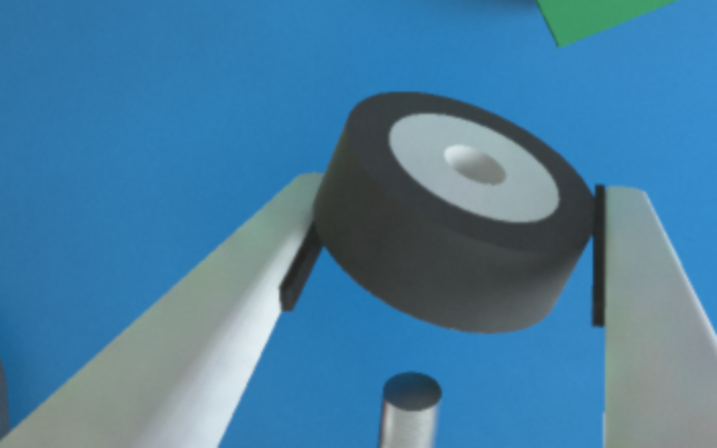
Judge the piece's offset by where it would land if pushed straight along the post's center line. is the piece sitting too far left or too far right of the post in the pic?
too far right
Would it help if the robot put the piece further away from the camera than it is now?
No
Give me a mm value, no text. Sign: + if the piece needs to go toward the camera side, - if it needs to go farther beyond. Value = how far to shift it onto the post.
8.6
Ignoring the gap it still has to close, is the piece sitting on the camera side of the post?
No
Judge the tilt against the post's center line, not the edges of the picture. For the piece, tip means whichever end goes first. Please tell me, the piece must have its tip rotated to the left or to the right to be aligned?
To the right.
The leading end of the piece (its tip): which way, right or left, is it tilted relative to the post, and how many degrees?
Left, 16°
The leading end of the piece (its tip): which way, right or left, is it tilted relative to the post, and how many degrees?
Left, 16°
